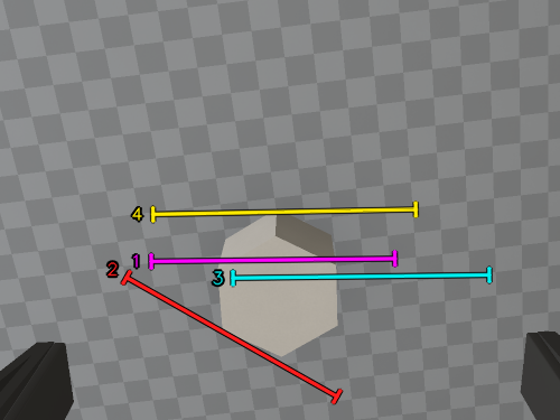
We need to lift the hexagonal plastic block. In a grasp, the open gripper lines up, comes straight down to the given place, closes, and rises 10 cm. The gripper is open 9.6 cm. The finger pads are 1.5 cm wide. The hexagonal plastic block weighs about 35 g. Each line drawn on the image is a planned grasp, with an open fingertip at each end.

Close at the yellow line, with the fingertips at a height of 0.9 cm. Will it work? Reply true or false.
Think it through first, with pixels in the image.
Open fingertips: (153, 214) and (415, 209)
Way in: clear.
The fingers overlap it by 1.8 cm from their tips.
They meet a corner or a slope.
That's too steep for friction to hold.
Answer: false
